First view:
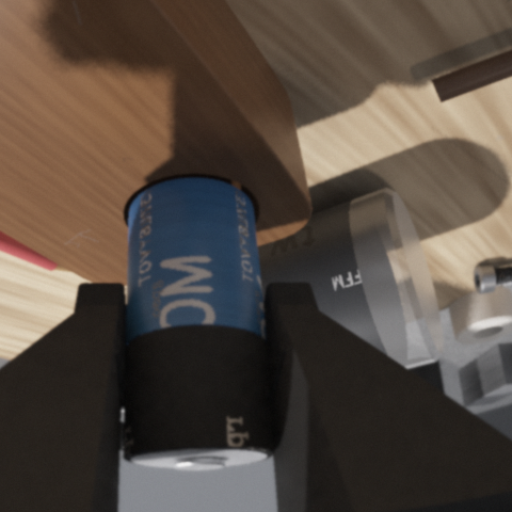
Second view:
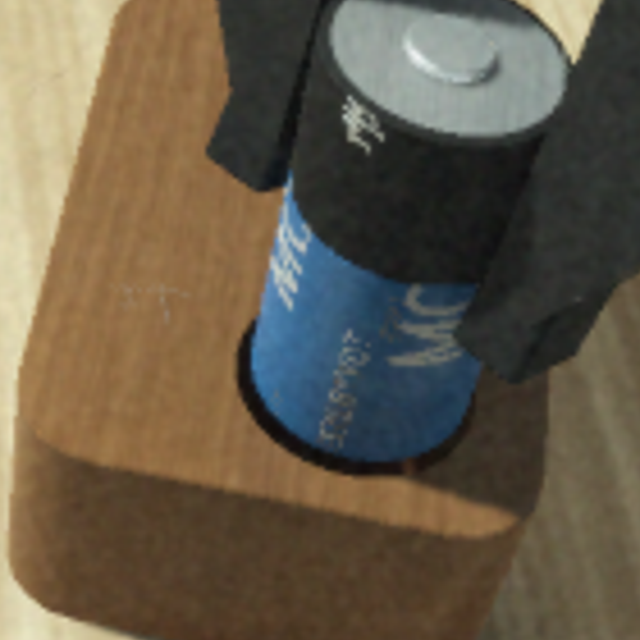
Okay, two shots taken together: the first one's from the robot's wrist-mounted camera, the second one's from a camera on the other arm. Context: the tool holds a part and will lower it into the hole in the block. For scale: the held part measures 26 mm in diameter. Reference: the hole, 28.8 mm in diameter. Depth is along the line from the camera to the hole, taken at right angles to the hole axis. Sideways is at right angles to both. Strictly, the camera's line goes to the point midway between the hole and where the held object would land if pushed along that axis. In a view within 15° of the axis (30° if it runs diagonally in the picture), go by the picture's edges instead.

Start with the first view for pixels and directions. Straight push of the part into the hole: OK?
Yes. It's lined up and straight, so slide it straight in.
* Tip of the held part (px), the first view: (191, 214)
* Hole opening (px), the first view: (191, 216)
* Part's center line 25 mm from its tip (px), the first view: (195, 326)
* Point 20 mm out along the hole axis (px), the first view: (194, 302)
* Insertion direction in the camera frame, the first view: [0.00, -0.89, 0.46]
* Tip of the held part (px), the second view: (360, 373)
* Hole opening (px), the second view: (356, 378)
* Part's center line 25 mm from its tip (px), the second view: (402, 226)
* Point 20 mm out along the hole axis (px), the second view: (388, 263)
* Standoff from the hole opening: 0 mm
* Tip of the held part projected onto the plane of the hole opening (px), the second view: (360, 374)
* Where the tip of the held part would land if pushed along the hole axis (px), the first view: (191, 213)
